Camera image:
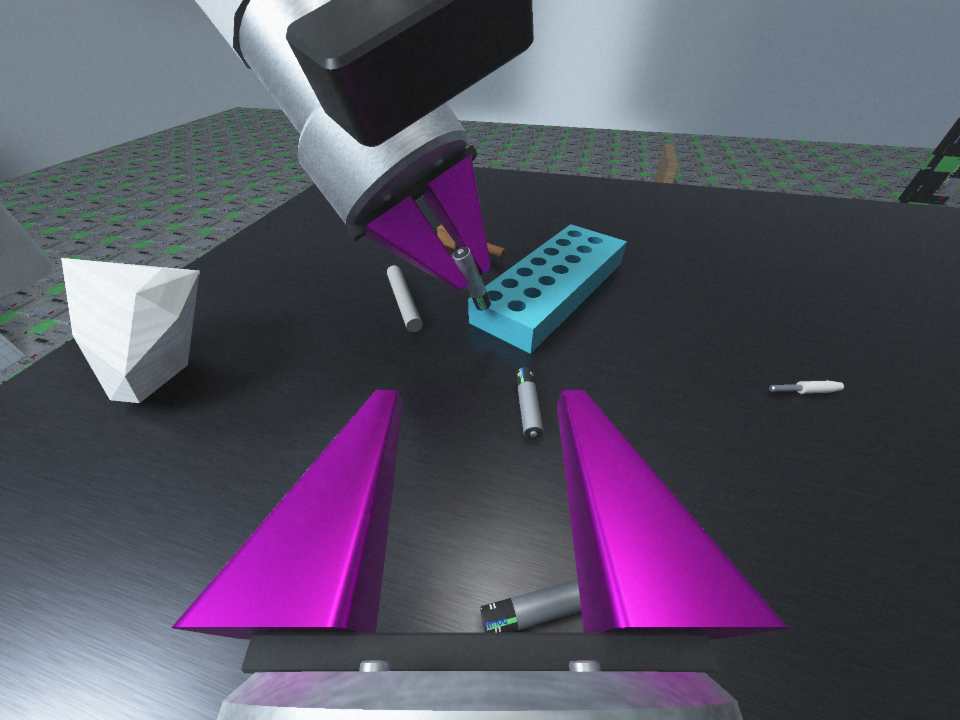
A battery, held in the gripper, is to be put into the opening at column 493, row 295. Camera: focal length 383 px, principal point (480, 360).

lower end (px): (483, 305)
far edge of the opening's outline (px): (493, 290)
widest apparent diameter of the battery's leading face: 15 px
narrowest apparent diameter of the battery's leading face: 11 px
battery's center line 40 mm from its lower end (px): (463, 258)
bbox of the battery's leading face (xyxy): [476, 299, 490, 310]
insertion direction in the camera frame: [0.01, 0.71, 0.70]
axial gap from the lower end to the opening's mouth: 3.9 mm
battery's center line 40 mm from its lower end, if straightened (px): (483, 249)
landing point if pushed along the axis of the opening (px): (483, 309)
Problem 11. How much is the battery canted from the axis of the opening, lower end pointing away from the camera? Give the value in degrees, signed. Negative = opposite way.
+9.6
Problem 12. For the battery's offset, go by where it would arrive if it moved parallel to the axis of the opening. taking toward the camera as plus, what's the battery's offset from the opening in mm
+16.3 mm
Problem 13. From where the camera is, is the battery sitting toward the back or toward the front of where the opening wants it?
front
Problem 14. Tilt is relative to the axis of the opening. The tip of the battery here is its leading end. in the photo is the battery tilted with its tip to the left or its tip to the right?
right
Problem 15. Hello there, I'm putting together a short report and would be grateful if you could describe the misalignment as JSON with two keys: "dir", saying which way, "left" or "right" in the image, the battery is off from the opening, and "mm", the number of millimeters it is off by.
{"dir": "left", "mm": 6.8}
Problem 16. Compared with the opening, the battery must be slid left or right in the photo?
Right
